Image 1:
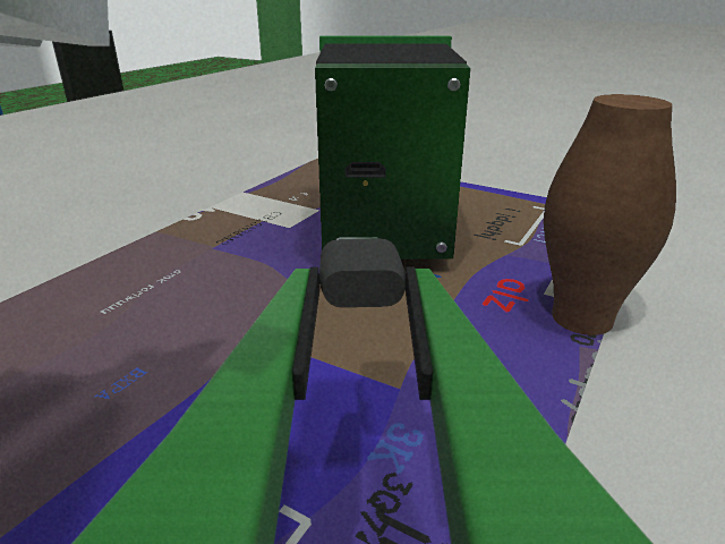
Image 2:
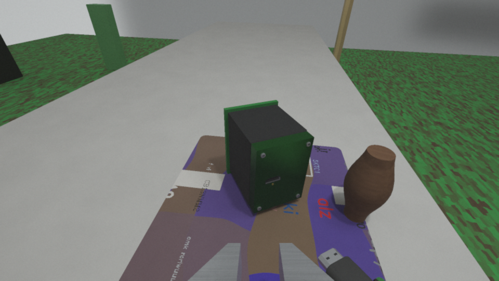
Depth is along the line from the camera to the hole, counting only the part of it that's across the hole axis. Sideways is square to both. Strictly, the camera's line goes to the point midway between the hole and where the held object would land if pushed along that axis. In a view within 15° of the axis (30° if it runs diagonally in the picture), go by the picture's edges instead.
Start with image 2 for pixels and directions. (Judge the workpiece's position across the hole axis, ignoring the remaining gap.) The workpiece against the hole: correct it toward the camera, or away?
away

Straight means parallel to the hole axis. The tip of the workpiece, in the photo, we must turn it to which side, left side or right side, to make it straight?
right

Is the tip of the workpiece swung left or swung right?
It's swung left.

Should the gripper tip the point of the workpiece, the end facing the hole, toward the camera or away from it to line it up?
Toward the camera
